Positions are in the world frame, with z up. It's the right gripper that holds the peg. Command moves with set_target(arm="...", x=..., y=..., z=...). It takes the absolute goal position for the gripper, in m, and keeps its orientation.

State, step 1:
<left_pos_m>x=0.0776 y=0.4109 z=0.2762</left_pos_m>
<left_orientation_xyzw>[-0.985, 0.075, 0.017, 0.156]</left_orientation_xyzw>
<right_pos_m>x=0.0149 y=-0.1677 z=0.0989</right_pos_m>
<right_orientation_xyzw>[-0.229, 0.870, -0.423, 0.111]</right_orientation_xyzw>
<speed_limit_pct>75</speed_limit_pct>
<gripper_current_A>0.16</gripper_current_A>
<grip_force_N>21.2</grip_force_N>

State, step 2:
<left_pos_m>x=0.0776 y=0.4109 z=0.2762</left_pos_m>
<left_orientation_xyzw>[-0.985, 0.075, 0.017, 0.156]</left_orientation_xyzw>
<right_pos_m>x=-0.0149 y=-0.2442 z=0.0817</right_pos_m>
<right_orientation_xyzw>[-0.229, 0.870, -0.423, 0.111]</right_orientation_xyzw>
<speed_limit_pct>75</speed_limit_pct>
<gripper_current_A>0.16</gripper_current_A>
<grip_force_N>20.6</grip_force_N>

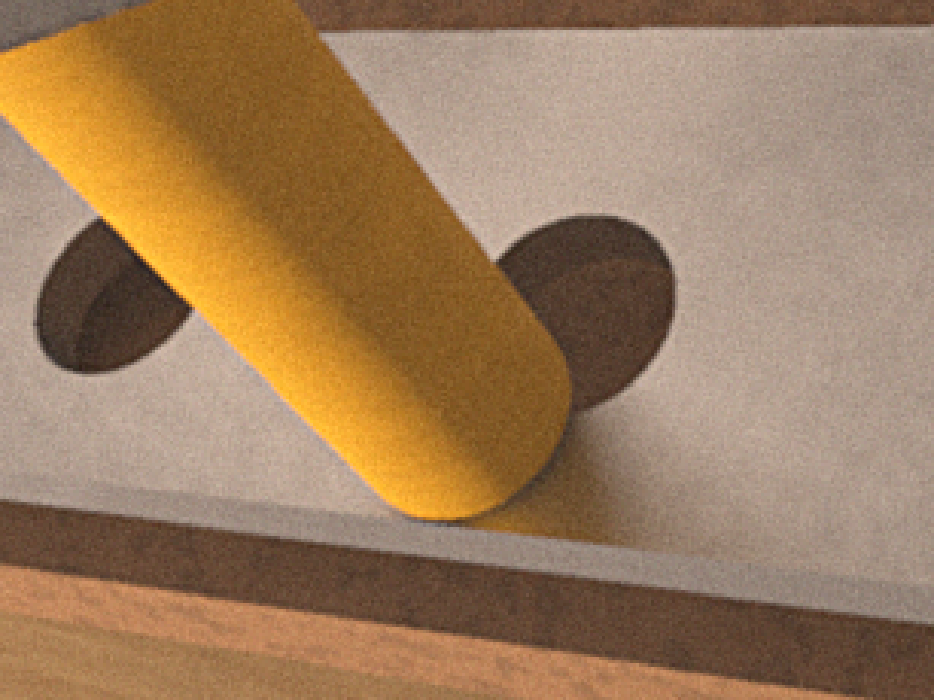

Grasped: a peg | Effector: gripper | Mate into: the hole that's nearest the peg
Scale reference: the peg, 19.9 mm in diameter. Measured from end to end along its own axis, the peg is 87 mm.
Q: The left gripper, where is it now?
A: x=0.0776 y=0.4109 z=0.2762
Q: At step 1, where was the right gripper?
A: x=0.0149 y=-0.1677 z=0.0989
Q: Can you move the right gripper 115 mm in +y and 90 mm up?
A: set_target(arm="right", x=-0.0149, y=-0.1292, z=0.1717)
